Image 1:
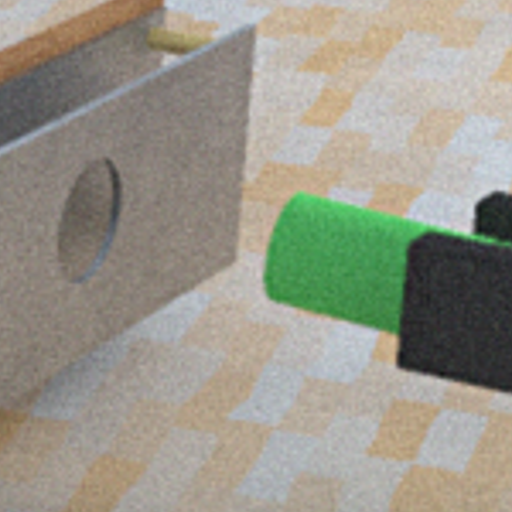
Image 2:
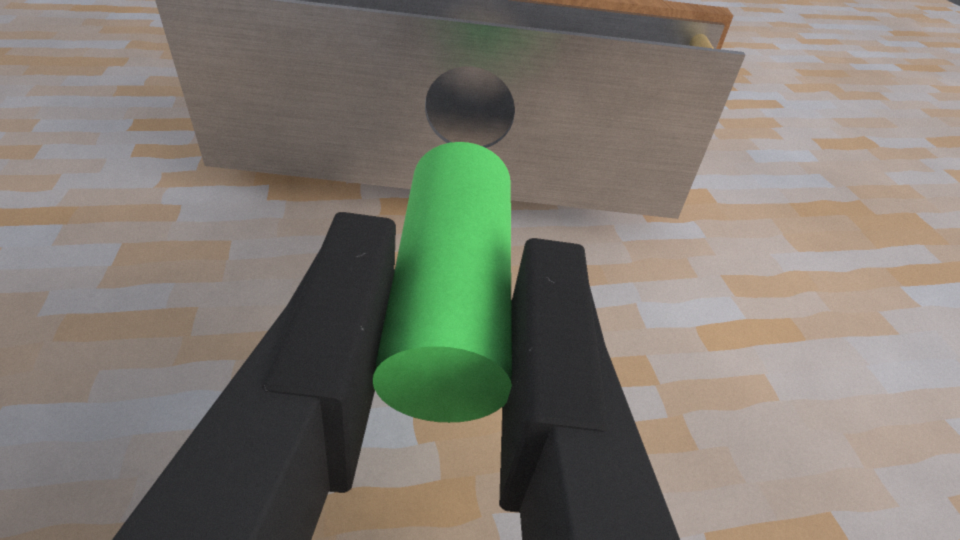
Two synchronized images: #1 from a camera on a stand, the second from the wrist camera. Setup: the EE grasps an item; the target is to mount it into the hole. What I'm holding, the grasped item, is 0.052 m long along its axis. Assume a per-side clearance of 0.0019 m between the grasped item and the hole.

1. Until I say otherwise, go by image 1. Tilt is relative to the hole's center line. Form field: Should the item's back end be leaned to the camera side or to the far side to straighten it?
The back end should be leaned 3° to the camera side.

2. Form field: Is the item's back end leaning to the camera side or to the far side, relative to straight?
The back end leans 3° to the far side.

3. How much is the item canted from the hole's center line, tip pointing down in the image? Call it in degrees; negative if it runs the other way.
-1

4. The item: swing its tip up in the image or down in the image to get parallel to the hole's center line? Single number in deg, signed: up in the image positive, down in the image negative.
-1

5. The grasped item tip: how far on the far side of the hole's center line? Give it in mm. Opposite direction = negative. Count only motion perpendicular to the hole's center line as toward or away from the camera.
+0.1
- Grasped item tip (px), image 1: (287,246)
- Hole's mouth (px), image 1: (90,221)
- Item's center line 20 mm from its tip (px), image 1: (387,273)
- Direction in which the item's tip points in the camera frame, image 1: [-0.83, -0.25, 0.50]
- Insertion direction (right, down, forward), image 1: [-0.81, -0.23, 0.55]
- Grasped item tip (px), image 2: (461,183)
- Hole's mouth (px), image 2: (469,110)
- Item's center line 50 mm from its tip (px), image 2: (443,376)
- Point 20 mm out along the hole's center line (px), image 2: (462,147)
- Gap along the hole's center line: 41.2 mm
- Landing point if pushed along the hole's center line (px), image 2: (476,98)
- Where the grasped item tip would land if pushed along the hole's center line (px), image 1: (95,201)

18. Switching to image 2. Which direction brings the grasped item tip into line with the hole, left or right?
Left

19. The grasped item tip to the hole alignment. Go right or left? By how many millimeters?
Left, 1.2 mm
